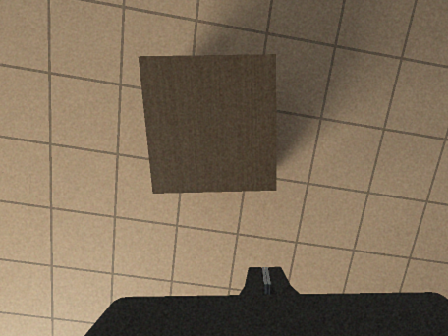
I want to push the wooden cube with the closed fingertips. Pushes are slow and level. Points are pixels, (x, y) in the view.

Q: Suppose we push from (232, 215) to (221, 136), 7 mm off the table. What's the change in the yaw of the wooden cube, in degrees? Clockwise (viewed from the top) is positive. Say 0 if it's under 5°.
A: 0
